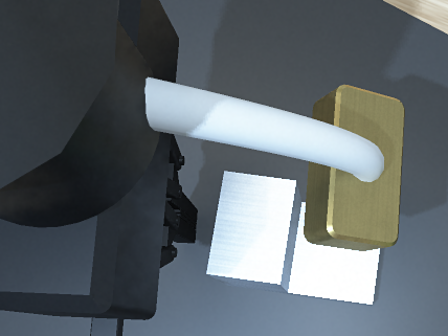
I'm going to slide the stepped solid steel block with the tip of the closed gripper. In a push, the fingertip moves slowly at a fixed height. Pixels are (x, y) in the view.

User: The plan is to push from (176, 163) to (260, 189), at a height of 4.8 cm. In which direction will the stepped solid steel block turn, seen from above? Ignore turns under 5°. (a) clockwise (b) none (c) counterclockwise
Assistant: a
